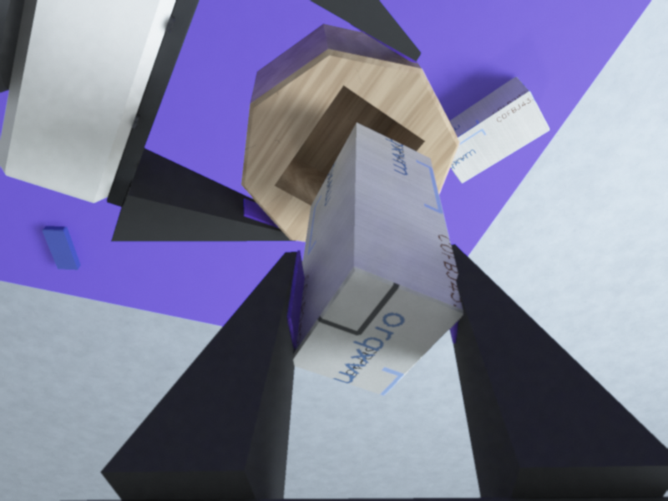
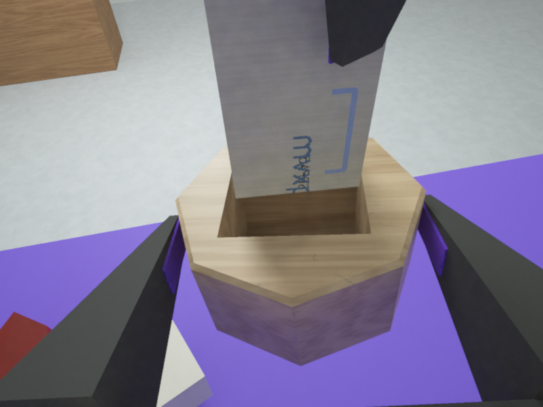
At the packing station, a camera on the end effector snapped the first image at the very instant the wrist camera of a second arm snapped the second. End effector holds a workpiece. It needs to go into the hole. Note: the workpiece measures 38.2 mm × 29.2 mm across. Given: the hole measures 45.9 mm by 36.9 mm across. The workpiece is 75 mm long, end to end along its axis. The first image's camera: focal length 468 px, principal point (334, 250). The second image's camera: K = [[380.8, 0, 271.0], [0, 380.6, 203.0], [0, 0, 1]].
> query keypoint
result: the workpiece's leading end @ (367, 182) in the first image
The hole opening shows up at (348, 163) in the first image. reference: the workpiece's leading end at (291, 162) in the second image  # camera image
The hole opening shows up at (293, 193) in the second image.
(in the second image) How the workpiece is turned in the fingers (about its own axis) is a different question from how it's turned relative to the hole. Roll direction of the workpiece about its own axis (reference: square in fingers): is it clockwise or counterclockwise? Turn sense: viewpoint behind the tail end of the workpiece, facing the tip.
clockwise

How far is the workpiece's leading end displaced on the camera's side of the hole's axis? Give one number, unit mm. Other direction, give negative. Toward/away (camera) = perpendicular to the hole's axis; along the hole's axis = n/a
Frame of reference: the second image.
-8

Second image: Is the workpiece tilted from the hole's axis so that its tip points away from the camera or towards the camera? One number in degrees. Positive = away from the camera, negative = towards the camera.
5

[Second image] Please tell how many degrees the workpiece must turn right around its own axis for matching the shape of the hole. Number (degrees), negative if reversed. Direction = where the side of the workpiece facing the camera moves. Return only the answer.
-9

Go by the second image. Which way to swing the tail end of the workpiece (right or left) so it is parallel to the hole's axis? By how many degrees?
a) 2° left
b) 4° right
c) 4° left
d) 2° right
c

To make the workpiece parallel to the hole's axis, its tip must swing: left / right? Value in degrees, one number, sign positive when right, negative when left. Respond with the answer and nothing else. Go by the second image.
4

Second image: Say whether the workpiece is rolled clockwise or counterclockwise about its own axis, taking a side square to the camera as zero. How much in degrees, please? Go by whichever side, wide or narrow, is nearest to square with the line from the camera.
counterclockwise, 8°
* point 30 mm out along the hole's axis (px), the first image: (356, 207)
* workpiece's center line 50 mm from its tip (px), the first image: (369, 273)
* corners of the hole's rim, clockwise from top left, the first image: (343, 85), (425, 141), (351, 227), (274, 185)
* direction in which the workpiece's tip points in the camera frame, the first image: [0.05, -0.63, 0.77]
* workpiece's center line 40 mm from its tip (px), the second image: (291, 45)
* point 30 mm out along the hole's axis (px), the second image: (285, 114)
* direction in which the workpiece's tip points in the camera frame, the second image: [0.04, 0.67, 0.75]
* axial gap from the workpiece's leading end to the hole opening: 7 mm
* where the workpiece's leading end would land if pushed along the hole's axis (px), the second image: (293, 178)
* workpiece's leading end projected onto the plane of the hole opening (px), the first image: (365, 173)
